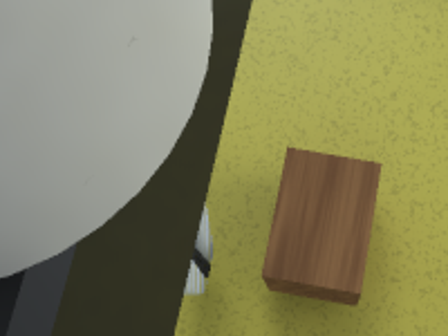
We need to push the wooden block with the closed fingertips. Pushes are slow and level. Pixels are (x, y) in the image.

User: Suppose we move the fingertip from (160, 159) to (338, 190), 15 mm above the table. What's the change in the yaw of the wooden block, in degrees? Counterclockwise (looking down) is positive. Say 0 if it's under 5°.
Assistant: -35
